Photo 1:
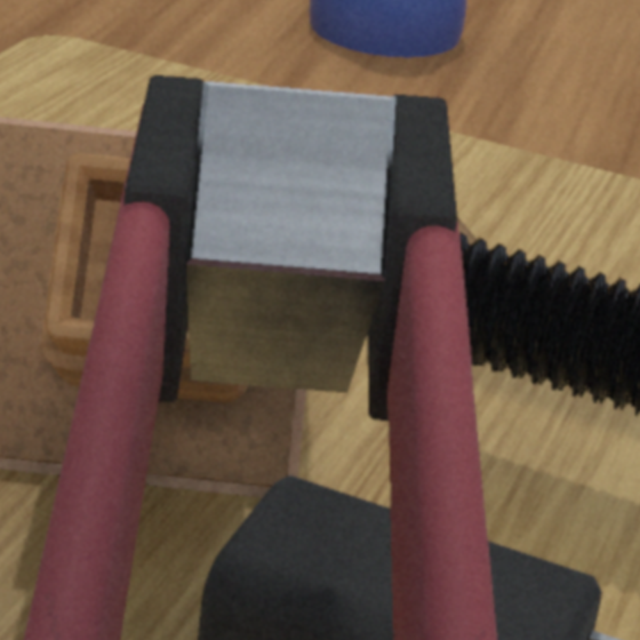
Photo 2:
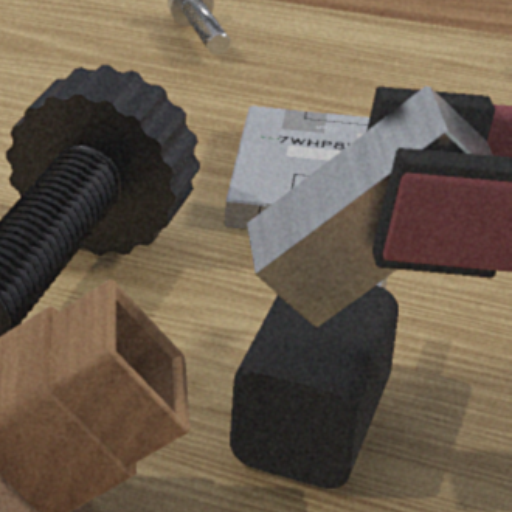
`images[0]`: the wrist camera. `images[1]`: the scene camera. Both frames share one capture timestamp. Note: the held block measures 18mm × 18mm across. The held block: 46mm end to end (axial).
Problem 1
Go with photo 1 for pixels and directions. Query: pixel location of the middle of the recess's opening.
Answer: (150,252)

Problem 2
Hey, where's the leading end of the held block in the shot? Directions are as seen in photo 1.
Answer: (275,312)

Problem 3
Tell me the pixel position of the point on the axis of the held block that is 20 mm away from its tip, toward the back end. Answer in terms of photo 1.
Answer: (281,262)

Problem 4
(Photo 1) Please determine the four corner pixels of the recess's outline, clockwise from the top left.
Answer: (88,176), (229,191), (213,331), (69,315)

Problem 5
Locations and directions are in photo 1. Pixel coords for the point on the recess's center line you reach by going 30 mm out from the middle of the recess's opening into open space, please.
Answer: (137,200)

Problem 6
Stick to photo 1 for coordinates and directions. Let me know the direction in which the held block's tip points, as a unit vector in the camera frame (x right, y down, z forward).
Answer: [-0.02, 0.32, 0.95]

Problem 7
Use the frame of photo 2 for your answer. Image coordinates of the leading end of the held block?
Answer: (279,275)

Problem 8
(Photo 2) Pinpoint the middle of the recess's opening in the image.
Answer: (149,353)

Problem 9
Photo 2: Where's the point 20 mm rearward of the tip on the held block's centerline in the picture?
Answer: (358,217)

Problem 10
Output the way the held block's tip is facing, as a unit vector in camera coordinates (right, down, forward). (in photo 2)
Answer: [-0.66, 0.61, 0.43]

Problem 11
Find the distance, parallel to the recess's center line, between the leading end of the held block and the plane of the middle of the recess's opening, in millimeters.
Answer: 25.1 mm

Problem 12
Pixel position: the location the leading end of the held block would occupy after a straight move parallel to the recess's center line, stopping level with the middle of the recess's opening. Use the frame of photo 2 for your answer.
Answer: (179,336)

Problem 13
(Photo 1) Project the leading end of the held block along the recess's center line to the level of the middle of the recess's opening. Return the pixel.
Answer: (271,344)

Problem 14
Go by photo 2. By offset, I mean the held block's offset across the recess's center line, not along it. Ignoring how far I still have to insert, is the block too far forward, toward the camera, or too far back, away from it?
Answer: It's too far back.

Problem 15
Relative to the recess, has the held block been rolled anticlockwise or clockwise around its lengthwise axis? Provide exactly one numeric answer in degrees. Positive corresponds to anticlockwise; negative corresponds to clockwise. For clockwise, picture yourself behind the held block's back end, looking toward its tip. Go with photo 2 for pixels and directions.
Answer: 1.4

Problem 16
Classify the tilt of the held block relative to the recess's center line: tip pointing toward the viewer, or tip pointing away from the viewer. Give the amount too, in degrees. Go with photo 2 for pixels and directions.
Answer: 3.0° away

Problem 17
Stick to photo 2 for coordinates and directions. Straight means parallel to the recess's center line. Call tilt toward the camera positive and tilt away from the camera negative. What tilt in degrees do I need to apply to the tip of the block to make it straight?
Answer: +3.0°

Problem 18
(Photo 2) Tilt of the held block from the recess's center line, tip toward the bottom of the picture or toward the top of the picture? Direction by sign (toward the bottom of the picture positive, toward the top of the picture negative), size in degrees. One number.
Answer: 5.2

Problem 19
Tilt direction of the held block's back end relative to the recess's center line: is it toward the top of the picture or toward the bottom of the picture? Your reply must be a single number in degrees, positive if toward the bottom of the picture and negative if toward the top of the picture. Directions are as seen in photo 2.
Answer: -5.2
